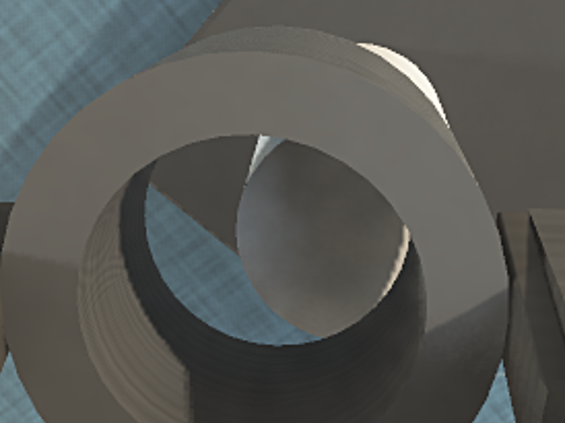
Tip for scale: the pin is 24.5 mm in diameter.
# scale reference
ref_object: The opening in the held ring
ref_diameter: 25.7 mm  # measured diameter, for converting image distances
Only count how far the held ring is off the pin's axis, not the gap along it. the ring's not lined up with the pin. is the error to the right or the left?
to the left

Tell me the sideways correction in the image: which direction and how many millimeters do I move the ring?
Right, 8 mm

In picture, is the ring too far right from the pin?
No

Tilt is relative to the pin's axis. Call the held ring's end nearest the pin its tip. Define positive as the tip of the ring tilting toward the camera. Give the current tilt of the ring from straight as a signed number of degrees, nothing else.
-5

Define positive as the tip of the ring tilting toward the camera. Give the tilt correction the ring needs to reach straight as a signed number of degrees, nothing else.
5

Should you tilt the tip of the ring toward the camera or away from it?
toward

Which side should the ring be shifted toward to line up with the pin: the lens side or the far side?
the far side
